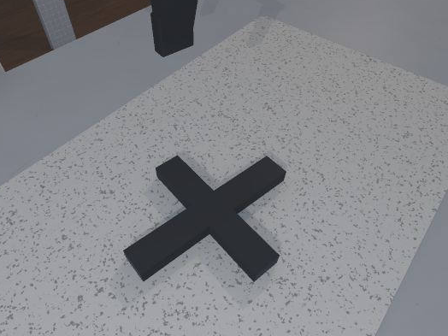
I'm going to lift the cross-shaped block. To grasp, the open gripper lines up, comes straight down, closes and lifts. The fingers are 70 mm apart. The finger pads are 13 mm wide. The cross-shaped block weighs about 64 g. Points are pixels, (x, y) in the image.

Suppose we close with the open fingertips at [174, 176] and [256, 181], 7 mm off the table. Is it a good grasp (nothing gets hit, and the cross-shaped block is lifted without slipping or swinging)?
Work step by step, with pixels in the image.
Way in: a finger hits the cross-shaped block at [258, 184].
Answer: No.
